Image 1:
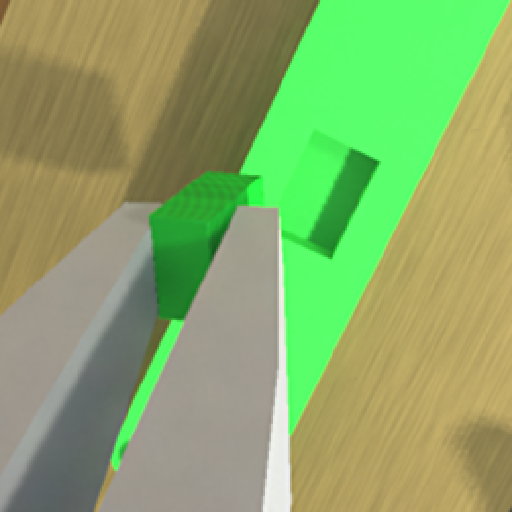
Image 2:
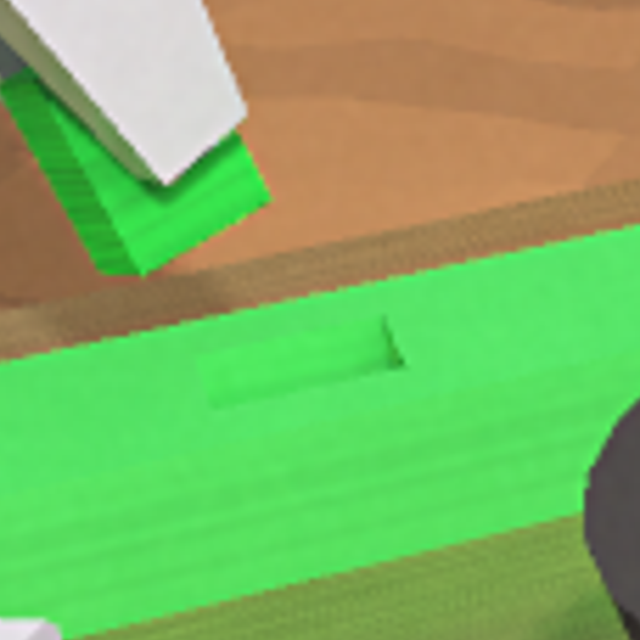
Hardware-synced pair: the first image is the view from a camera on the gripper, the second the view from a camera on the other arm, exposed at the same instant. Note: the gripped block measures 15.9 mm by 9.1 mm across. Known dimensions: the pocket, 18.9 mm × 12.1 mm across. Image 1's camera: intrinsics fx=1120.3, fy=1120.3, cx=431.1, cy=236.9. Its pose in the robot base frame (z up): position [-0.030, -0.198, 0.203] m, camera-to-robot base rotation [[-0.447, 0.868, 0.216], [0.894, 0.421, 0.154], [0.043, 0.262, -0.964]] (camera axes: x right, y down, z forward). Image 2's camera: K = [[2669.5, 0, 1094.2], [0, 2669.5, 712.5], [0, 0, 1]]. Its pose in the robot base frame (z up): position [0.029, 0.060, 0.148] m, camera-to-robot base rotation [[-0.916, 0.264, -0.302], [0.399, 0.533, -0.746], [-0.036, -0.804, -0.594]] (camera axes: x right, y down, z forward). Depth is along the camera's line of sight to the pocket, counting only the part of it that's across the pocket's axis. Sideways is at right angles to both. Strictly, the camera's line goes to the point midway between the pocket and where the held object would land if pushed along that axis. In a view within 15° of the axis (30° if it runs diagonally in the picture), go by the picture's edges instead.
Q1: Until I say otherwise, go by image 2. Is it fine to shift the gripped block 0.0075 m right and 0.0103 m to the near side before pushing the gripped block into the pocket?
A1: Not yet. Swing the gripped block's rear end 14 degrees right and 11 degrees to the near side, pivoting on its leading end. Turn it 26 degrees clockwise, as seen from its rear end. Then make that move, and slide it straight in.
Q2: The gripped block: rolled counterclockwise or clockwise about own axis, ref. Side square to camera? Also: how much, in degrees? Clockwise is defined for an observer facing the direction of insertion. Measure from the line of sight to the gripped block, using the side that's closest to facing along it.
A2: 24 degrees counterclockwise
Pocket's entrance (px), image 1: (322, 195)
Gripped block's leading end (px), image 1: (238, 220)
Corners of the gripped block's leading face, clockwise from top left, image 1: (208, 170), (263, 174), (268, 269), (215, 264)
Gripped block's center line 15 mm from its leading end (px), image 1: (198, 256)
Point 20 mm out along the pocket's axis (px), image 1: (316, 226)
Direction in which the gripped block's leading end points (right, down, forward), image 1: [0.23, -0.36, 0.90]
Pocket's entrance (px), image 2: (299, 361)
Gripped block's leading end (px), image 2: (187, 238)
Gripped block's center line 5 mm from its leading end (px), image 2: (163, 192)
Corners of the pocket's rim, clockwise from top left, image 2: (193, 356), (382, 315), (406, 366), (212, 410)
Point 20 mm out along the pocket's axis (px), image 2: (254, 176)
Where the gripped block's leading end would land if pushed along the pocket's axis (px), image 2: (212, 331)
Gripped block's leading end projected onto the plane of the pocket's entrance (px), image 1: (246, 205)
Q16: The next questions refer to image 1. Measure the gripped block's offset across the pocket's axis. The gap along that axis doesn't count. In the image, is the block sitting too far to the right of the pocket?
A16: No
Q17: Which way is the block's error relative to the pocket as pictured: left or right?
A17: Left
